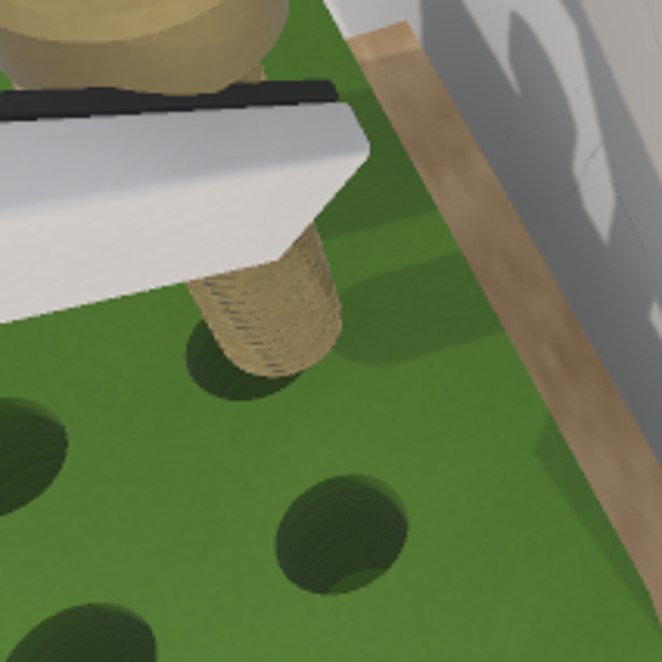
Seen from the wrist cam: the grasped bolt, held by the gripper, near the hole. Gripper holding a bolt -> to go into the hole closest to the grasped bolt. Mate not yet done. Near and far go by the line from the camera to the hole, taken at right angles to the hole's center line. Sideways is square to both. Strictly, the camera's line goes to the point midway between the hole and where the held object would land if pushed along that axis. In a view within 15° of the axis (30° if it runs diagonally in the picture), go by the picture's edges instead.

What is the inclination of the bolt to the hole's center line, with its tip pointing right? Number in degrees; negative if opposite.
3
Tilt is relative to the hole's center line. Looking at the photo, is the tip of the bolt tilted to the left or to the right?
To the right.
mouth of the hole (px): (252, 346)
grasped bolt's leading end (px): (283, 327)
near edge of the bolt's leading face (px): (298, 373)
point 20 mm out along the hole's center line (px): (221, 257)
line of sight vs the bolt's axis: 24°
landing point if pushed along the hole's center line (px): (289, 346)
